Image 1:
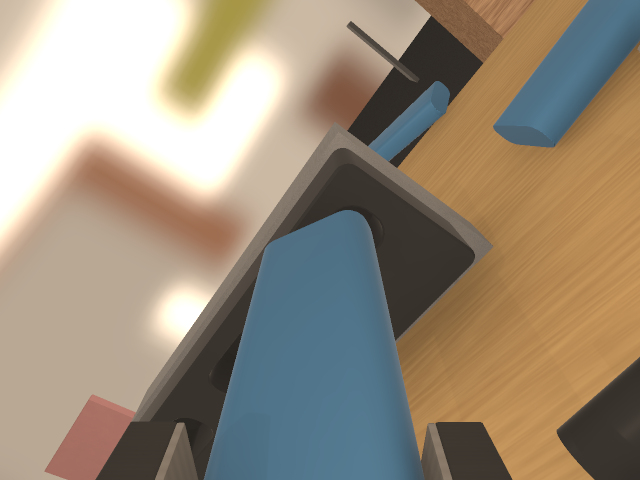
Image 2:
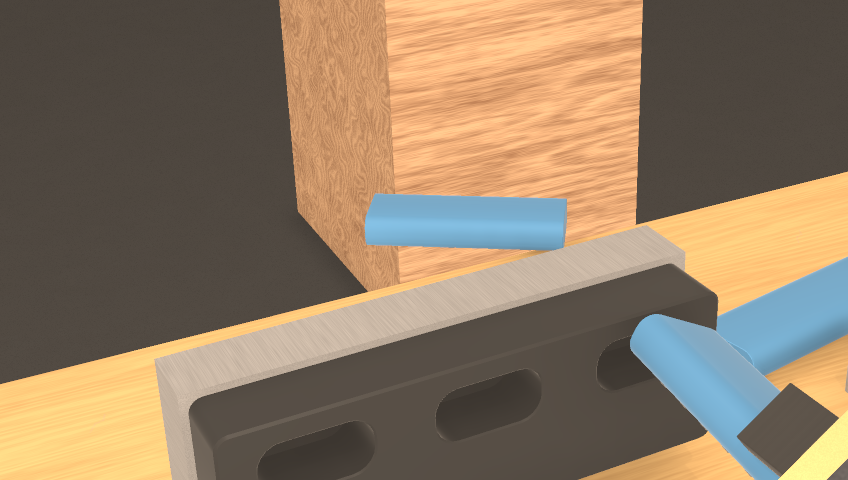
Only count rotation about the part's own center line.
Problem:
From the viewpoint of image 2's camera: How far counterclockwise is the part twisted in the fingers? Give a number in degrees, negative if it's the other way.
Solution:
26.5
